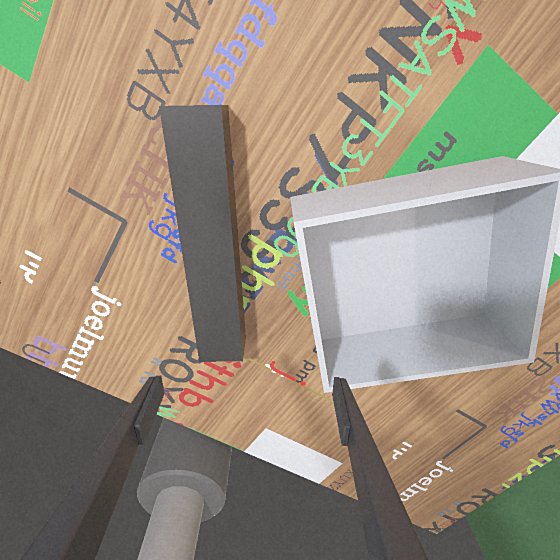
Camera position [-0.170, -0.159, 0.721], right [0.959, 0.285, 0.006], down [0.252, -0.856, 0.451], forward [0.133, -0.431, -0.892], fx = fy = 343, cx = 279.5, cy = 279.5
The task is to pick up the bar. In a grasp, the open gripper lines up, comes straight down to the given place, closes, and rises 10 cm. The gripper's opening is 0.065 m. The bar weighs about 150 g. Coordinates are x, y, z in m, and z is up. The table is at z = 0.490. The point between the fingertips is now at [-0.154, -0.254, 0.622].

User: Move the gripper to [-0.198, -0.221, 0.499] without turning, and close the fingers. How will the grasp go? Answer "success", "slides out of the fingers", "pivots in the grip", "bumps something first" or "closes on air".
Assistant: success

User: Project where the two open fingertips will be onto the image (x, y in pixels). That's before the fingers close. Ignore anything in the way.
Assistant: [157, 194] and [259, 195]

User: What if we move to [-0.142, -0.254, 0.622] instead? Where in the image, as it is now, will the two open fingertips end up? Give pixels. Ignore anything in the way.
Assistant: [194, 390] and [362, 392]

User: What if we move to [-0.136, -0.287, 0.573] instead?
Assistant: [212, 371] and [328, 372]

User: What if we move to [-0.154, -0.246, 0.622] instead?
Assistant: [166, 370] and [339, 371]

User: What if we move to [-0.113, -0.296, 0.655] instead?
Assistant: [232, 558] and [410, 558]

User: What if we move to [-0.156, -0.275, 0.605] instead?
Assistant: [162, 390] and [306, 391]

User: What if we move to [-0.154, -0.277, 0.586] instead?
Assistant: [178, 366] and [306, 367]

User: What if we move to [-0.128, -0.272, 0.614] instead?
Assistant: [222, 414] and [371, 415]
